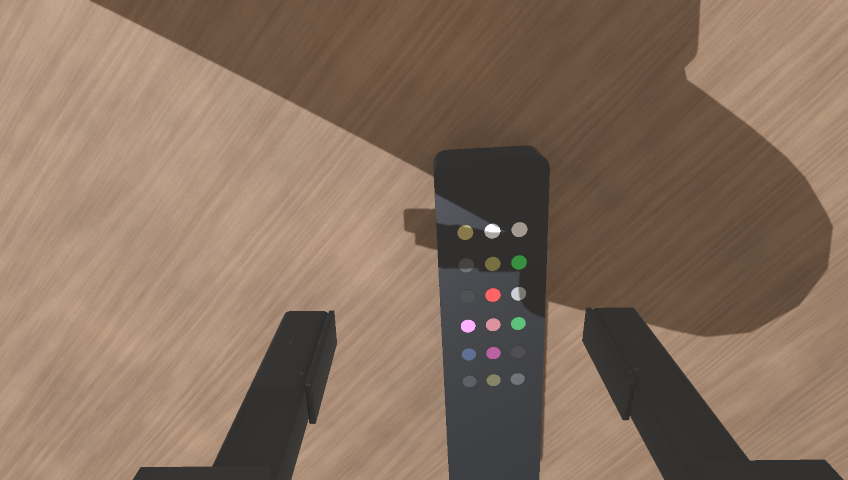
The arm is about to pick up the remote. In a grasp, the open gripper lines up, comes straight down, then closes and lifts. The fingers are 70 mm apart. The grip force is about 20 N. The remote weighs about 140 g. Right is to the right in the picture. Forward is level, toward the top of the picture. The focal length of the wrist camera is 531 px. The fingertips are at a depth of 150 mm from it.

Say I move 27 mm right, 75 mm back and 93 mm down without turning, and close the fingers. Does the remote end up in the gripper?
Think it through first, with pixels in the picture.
Open fingertips: (426, 359) and (567, 357)
Their height above the table: 17 mm
Way in: clear.
The fingers overlap it by 3 mm from their tips.
Width at the pads: 49 mm
Once gripped, the pads press on it head-on.
Weight: about 140 g
Center of mass: (490, 334), 9 mm horizontally from the middle of where it's gripped
The pads can hold that.
Answer: Yes

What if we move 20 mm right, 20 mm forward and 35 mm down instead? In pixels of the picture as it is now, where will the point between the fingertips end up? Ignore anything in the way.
(513, 217)

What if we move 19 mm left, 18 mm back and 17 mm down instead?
(397, 345)

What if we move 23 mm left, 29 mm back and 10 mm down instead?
(382, 386)

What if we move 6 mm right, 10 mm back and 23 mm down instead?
(471, 314)
